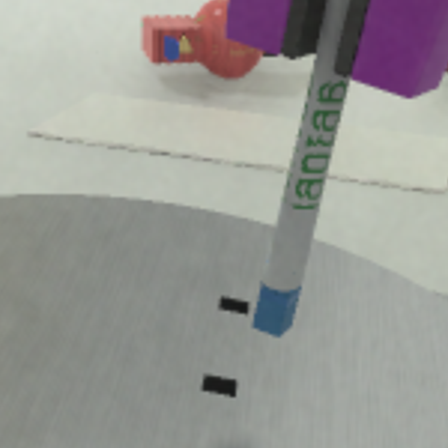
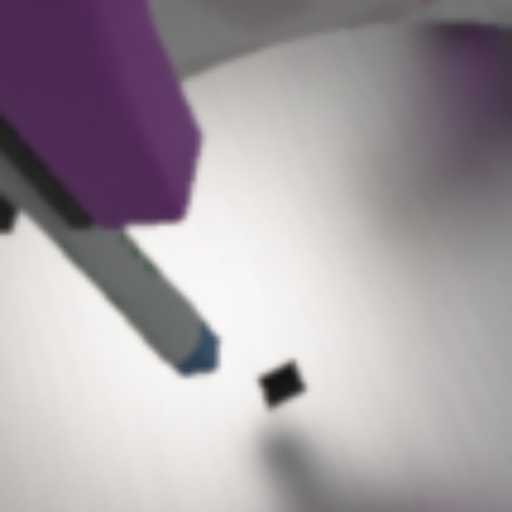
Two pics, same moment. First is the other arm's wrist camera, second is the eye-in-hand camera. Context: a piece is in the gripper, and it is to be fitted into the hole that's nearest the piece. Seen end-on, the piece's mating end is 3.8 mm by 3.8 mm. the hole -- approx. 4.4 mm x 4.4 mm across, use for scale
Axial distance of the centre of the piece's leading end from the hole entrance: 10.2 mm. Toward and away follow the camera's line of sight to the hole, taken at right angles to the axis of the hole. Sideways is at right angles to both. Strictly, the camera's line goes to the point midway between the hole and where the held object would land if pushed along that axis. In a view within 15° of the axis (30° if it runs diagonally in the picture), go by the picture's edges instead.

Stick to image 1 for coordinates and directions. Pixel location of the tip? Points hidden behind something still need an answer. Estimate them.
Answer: (271, 327)
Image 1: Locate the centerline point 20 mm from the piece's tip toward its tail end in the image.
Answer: (307, 177)
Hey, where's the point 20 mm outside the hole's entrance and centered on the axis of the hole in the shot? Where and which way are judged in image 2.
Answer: (216, 304)
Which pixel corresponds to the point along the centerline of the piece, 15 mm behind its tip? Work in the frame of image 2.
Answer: (143, 295)
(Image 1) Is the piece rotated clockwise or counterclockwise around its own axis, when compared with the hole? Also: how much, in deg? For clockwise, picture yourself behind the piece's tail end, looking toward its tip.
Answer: Unclear from this view: somewhere between 45° clockwise and 9° clockwise. A closer look or another angle would help.
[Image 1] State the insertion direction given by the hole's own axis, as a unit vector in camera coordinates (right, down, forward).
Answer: [-0.18, 0.84, 0.52]
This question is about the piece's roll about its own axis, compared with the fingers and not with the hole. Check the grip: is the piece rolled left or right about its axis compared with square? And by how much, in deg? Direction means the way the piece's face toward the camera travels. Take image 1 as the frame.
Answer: Unclear from this view: probably between 3° left and 34° right. I'd look again from closer, or from another side.
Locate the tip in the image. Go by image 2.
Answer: (201, 359)
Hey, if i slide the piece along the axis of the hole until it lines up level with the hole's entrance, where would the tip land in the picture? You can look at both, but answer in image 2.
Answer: (236, 397)
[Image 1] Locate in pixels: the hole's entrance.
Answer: (219, 385)
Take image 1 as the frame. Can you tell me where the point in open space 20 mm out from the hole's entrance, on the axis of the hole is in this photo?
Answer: (250, 245)
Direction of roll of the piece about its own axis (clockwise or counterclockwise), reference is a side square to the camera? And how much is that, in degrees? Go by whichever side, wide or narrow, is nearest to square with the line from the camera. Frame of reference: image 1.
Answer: Unclear from this view: somewhere between 56° clockwise and 10° clockwise. A closer look or another angle would help.
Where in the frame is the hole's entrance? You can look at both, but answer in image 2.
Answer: (281, 383)
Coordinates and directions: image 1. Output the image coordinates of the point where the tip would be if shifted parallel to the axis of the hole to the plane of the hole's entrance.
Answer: (255, 396)
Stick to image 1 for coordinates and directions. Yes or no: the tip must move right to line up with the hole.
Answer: no
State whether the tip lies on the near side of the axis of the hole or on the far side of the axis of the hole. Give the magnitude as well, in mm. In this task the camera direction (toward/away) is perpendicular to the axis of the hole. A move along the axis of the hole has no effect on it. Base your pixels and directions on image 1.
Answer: 0.9 mm to the near side
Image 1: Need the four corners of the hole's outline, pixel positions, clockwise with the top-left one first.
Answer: (205, 374), (237, 380), (234, 397), (201, 390)
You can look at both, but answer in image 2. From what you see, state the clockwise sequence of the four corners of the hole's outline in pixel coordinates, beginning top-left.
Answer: (256, 377), (294, 358), (307, 390), (268, 410)
